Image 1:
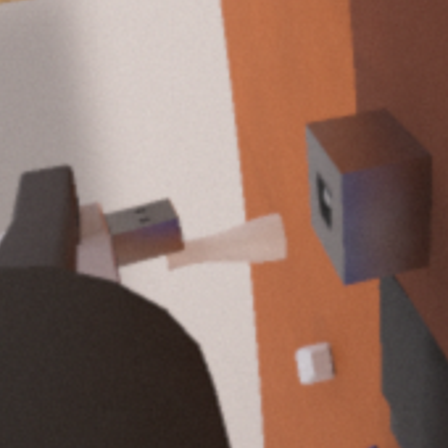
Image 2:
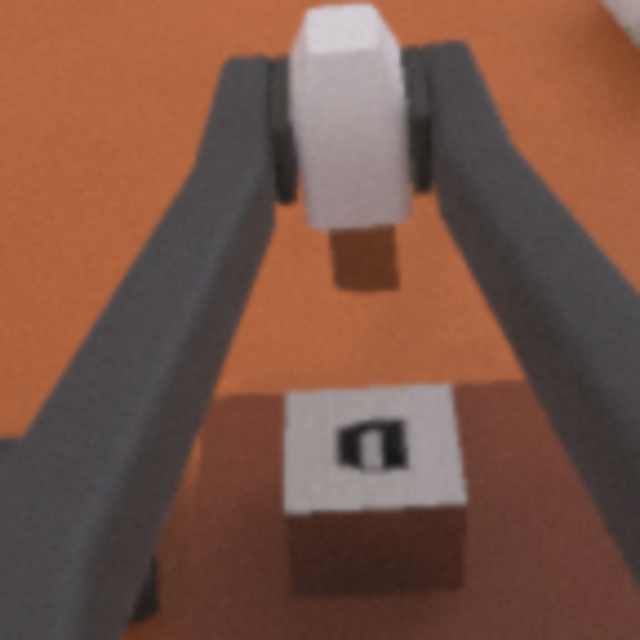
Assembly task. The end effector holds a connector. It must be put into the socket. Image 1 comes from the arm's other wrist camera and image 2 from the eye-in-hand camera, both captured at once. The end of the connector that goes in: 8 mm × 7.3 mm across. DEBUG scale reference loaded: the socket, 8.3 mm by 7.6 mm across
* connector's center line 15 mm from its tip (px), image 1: (93, 246)
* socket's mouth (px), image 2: (371, 445)
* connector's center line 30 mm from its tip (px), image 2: (343, 49)
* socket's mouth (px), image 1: (324, 202)
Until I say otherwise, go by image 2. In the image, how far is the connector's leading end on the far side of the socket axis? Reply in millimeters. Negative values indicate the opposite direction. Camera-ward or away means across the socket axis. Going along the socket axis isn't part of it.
1
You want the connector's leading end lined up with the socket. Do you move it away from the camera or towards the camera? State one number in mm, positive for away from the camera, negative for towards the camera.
-1
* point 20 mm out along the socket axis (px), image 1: (213, 222)
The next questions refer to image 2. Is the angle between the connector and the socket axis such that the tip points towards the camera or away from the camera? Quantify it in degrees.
away, 7°
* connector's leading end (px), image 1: (177, 225)
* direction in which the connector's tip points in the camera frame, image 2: [0.11, 0.85, 0.51]
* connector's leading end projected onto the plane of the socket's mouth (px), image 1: (322, 198)
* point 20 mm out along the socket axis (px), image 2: (367, 318)
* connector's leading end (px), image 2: (366, 270)
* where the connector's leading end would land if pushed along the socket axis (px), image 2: (372, 439)
